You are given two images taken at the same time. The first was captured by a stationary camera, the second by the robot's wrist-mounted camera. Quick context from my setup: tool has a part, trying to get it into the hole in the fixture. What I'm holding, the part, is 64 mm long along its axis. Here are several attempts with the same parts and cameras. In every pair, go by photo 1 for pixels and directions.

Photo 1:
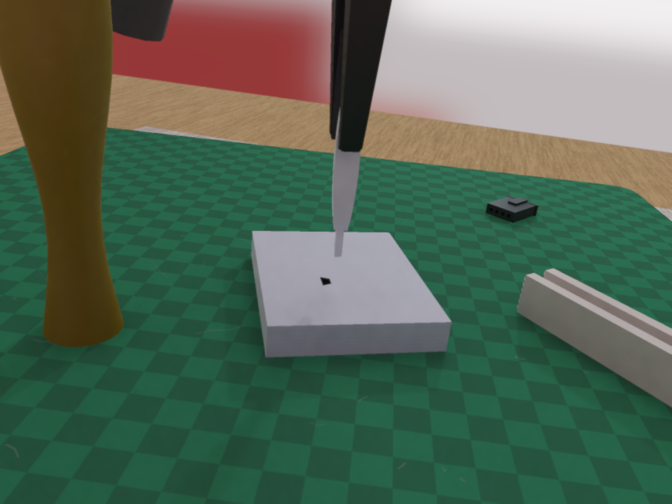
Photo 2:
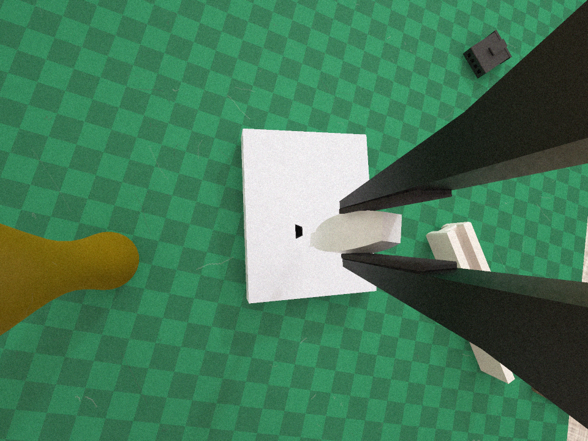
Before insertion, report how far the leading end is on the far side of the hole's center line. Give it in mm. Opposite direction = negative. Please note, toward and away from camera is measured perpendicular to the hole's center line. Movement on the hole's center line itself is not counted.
-4
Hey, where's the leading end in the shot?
(337, 255)
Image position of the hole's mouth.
(325, 281)

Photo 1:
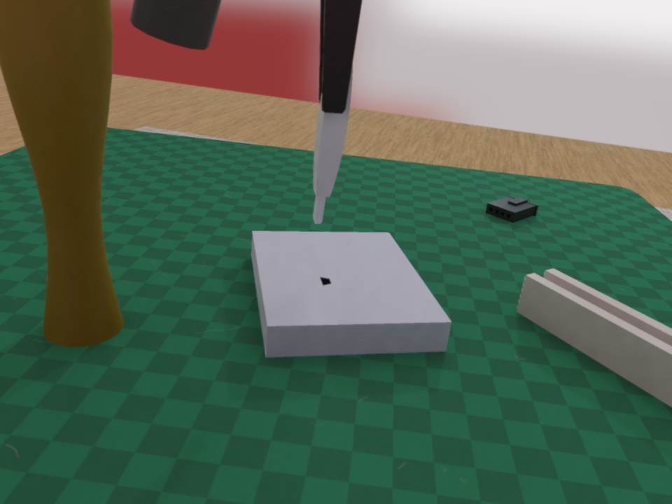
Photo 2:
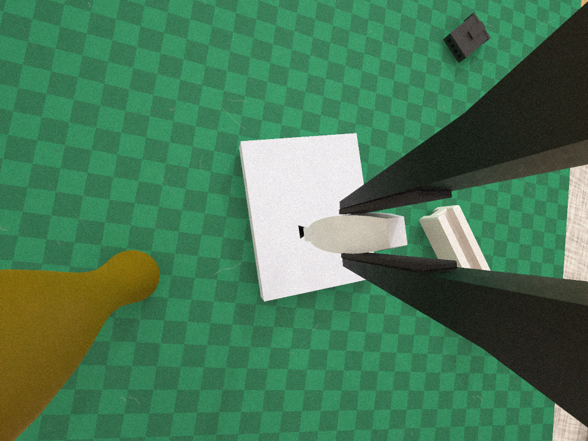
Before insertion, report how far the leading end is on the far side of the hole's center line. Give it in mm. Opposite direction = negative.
-1
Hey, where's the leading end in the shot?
(317, 221)
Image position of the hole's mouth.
(325, 281)

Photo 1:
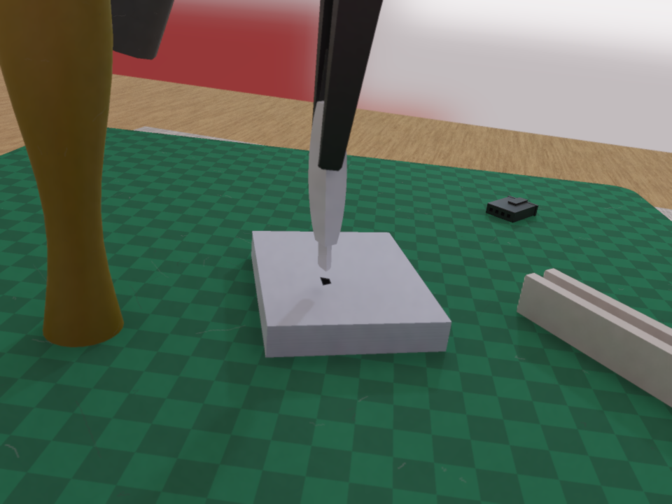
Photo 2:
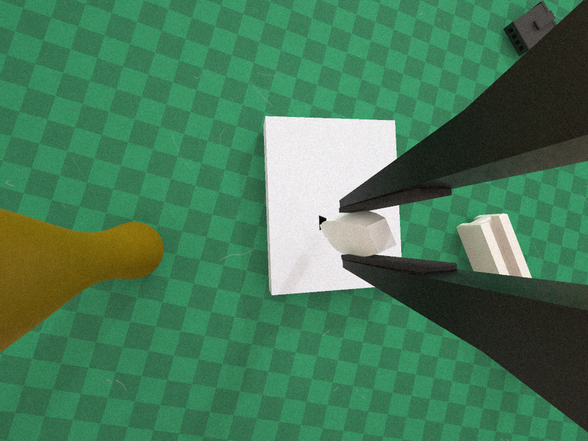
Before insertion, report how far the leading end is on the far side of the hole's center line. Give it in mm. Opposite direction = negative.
-4
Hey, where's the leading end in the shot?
(325, 268)
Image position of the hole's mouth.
(325, 281)

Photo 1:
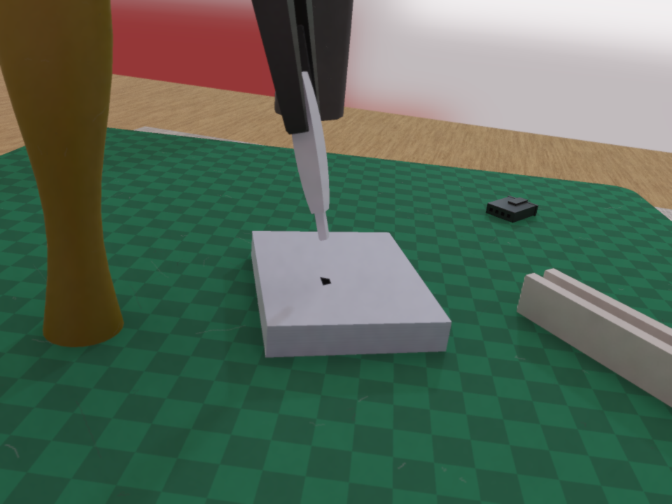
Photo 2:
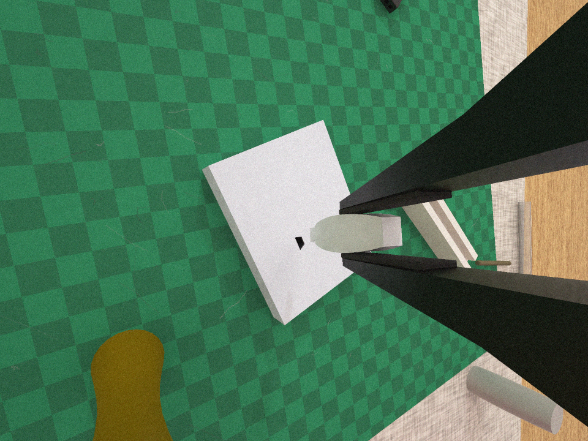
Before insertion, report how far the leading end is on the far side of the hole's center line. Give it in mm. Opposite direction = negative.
5
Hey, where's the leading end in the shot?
(324, 238)
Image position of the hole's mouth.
(325, 281)

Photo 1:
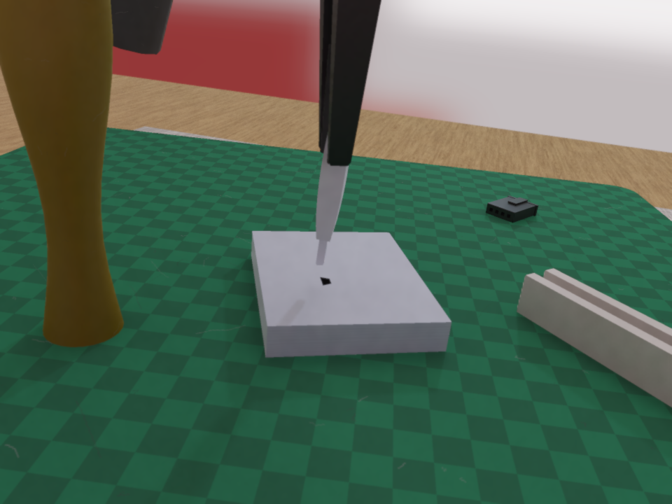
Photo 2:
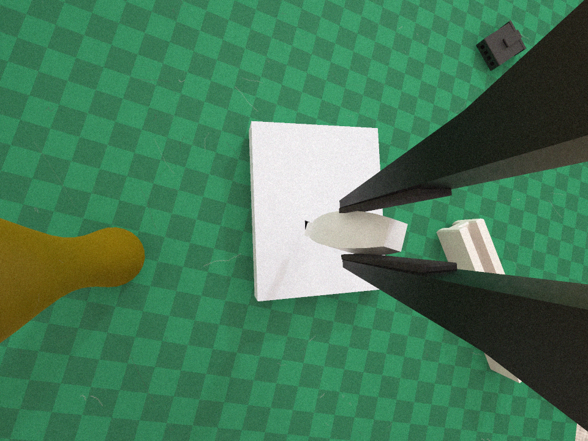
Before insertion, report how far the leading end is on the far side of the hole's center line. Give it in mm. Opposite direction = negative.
-2
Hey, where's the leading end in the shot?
(320, 262)
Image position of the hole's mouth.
(325, 281)
